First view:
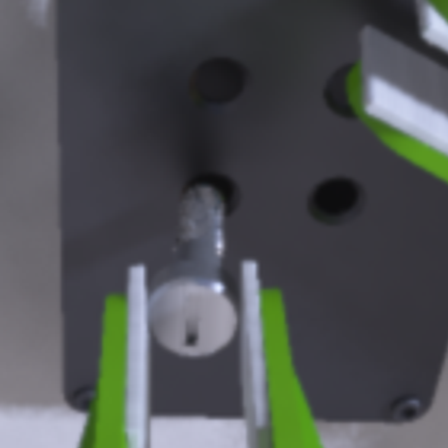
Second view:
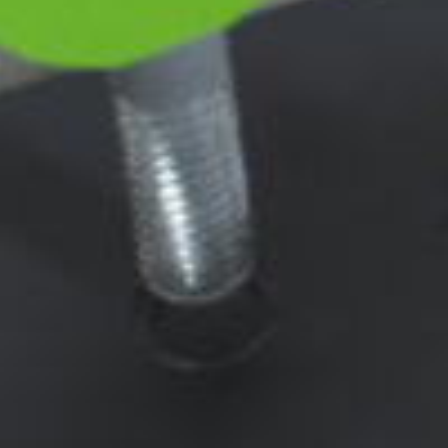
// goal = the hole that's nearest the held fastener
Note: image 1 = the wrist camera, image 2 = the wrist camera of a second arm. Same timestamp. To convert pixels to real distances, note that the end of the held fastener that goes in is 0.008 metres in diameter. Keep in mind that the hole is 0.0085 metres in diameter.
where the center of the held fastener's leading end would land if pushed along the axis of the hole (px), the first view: [202, 195]
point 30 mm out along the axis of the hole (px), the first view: [217, 302]
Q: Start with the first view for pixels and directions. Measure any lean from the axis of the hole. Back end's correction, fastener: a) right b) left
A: a
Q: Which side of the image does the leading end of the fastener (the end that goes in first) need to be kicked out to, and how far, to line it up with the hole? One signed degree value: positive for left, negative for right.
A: 4°
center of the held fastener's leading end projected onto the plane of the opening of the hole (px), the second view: [204, 290]
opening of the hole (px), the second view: [207, 307]
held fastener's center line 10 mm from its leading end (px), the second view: [183, 163]
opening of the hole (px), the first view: [211, 197]
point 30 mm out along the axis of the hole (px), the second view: [131, 7]
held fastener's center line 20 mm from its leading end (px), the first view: [197, 263]
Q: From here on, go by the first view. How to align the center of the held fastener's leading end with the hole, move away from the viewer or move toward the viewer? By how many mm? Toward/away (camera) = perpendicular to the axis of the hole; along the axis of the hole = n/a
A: away, 0.5 mm
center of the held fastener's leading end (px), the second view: [198, 268]
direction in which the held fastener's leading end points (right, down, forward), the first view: [0.06, -0.59, 0.81]
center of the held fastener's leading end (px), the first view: [202, 203]
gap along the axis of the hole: 2.5 mm
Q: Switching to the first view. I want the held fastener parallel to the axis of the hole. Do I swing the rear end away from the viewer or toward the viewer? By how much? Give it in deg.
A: away, 5°
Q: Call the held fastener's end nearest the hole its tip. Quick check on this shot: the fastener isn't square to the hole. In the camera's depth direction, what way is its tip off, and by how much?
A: Away from the camera, 5°
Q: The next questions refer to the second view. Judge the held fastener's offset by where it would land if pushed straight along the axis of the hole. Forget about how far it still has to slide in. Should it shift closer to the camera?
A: Yes
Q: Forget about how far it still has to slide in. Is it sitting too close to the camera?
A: No
